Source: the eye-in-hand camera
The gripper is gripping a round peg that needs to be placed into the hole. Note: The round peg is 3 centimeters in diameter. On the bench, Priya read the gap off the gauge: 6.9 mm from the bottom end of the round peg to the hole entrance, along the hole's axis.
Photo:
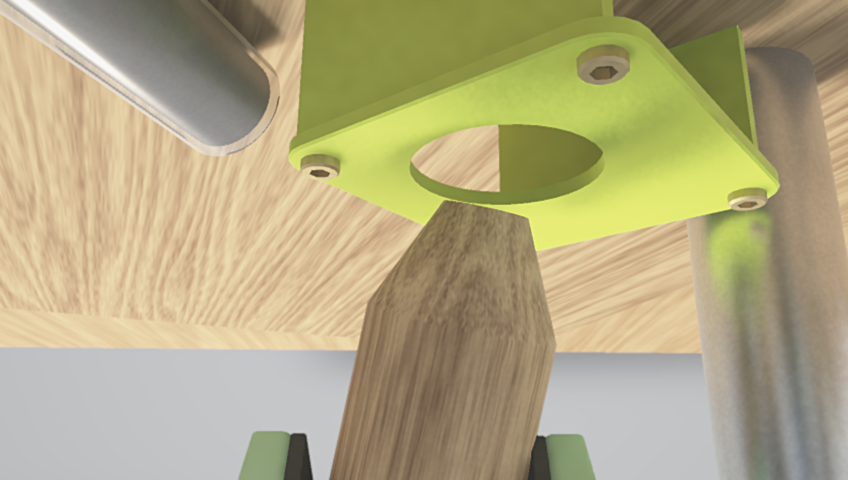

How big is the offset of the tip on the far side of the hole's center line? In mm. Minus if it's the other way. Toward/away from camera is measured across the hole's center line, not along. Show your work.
Tip at (486, 209), hole at (506, 169)
Gap along the axis ≈ 6.9 mm
Pushed straight in, it lands at (485, 168)
Its miss has a component of 1.2 px toward the camera
Scale that way ≈ 2.59 px/mm
Offset = 1.2 / 2.59 = 0.5 mm
Final answer: -0.5
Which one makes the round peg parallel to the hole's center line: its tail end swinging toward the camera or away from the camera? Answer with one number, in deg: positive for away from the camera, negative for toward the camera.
-18
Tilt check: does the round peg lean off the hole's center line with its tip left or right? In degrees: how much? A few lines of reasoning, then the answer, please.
Tip at (486, 209)
30 mm back along its center line: (445, 397)
If it were straight, that would be at (489, 404)
The difference has a component of 46.8 px left
At about 6.69 px/mm, that's 46.8 / 6.69 = 7.0 mm
Its tail end leans asin(7.0 / 30) = 13° that way, so its tip points right
Final answer: 13° right
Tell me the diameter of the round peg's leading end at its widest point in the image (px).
87
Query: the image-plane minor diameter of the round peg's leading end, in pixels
5
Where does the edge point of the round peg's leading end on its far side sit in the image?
(489, 212)
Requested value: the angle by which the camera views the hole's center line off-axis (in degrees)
66
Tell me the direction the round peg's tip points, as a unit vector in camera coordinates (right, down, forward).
[0.21, -0.98, -0.01]
